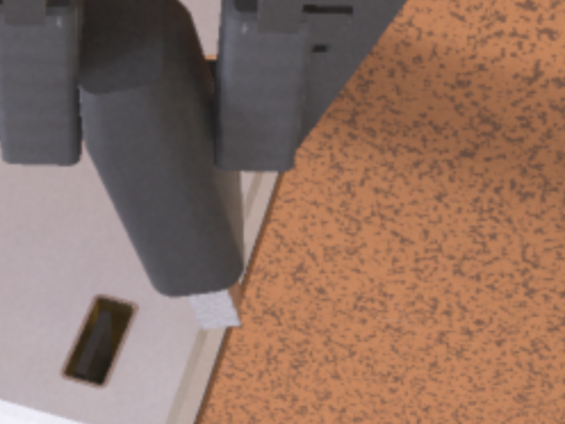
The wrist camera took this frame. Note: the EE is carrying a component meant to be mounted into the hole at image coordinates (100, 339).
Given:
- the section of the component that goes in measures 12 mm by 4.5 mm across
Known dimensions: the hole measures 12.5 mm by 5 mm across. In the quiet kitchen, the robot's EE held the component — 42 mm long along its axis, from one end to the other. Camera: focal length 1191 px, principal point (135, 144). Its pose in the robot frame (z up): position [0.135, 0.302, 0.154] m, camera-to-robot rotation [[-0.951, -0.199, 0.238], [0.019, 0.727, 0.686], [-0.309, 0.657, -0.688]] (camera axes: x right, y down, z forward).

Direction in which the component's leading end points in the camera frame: [0.26, 0.61, 0.75]
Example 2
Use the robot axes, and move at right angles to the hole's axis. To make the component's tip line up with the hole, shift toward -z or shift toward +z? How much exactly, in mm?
4.1 mm +z
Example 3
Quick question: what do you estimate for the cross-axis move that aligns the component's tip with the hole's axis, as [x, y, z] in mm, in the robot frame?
[13.2, -0.4, 4.1]
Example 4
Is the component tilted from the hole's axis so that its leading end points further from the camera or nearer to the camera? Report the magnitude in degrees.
8° further
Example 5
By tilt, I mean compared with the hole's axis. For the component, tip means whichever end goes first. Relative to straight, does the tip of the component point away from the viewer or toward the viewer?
away
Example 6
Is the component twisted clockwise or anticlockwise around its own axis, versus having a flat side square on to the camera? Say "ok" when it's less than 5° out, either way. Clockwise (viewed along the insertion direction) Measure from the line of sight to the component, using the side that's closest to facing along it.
Clockwise
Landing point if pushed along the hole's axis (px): (215, 341)
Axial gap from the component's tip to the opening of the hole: 11.1 mm
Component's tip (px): (220, 282)
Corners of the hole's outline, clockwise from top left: (97, 295), (136, 305), (102, 386), (62, 375)
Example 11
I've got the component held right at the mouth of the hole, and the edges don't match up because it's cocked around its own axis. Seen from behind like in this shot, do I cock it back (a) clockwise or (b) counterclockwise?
a
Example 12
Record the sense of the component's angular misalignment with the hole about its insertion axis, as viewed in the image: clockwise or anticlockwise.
anticlockwise
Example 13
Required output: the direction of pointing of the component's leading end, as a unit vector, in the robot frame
[-0.19, 0.96, -0.20]
